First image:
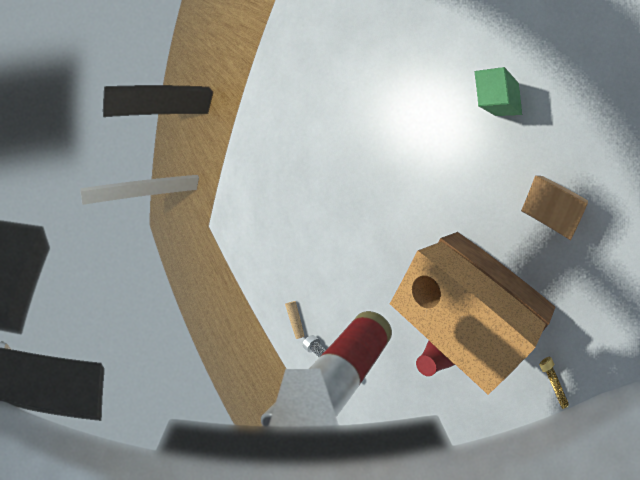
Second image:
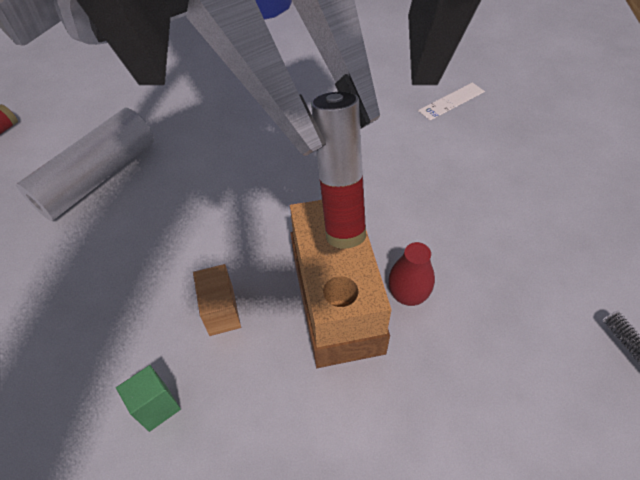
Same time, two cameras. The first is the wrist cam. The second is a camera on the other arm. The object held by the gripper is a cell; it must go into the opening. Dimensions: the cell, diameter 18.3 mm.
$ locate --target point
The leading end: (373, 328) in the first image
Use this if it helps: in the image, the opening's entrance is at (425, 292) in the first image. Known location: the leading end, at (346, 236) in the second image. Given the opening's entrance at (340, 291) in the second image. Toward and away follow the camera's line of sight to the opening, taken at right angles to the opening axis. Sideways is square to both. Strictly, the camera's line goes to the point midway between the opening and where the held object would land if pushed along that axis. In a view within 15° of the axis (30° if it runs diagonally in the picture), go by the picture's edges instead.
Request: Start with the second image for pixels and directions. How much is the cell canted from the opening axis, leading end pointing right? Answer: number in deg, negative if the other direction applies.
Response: 5
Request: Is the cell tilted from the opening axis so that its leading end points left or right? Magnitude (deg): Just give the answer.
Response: right, 5 deg
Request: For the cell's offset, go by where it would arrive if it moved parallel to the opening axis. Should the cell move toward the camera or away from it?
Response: toward
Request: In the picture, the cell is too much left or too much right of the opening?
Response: Too much right
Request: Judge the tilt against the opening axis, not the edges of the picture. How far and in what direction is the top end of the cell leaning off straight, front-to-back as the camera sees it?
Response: 17° away from the camera
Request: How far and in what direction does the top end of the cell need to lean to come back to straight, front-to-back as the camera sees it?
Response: 17° toward the camera
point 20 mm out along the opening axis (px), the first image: (405, 303)
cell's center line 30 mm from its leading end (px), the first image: (340, 370)
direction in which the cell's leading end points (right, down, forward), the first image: [0.56, -0.31, 0.77]
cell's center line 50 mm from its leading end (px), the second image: (337, 136)
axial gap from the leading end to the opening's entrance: 46 mm
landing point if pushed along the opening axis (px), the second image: (344, 287)
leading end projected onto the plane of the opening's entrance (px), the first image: (426, 297)
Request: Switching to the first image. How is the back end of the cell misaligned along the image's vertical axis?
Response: Tilted down
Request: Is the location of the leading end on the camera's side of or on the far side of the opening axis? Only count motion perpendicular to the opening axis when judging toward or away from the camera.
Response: far side
